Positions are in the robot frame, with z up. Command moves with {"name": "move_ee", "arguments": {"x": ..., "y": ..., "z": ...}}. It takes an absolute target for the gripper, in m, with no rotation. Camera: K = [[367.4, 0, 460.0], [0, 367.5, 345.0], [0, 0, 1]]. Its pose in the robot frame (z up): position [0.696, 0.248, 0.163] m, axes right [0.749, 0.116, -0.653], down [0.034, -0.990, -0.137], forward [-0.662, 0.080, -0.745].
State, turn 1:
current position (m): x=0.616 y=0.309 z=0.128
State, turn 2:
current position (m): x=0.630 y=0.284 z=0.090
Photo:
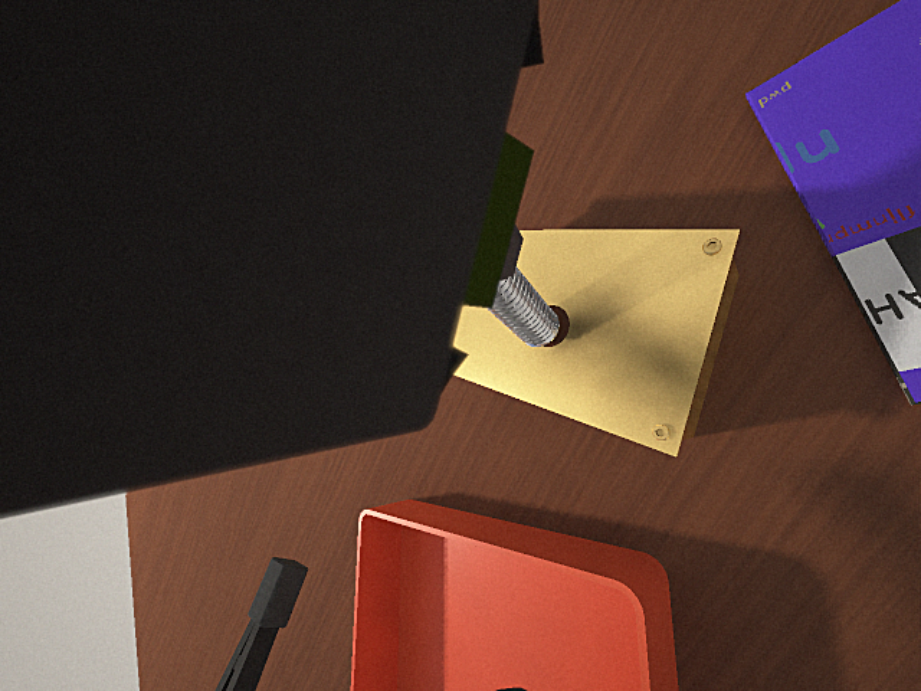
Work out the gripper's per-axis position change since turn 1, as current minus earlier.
x=0.014 y=-0.025 z=-0.038
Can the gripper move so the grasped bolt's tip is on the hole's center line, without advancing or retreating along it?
{"name": "move_ee", "arguments": {"x": 0.631, "y": 0.286, "z": 0.090}}
